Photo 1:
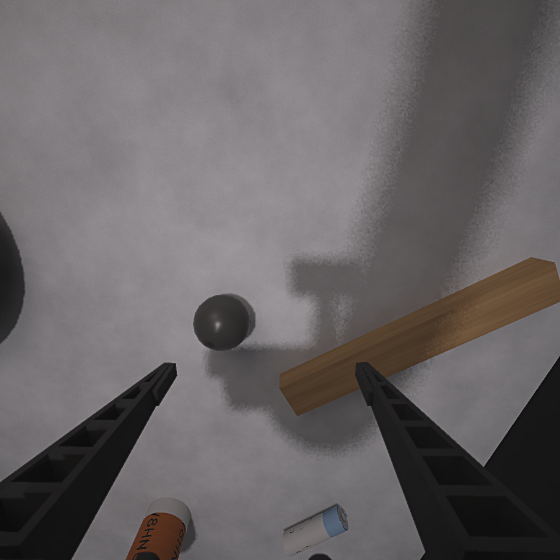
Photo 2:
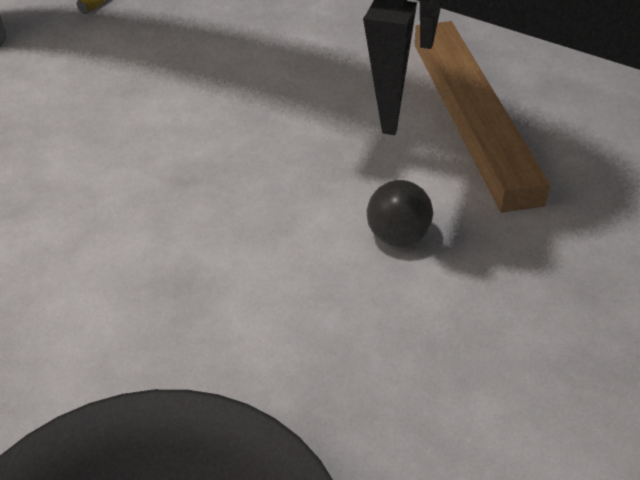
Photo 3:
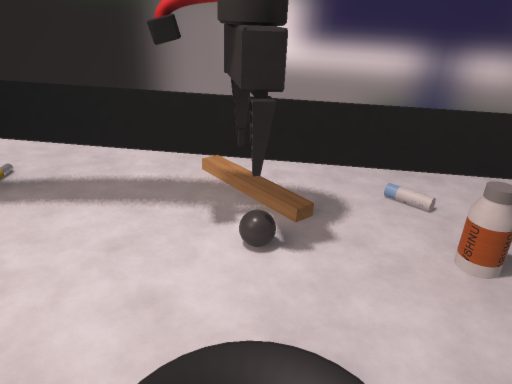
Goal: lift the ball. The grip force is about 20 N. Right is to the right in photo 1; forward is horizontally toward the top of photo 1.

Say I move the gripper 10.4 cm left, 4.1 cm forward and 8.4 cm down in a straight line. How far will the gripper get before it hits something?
All the way
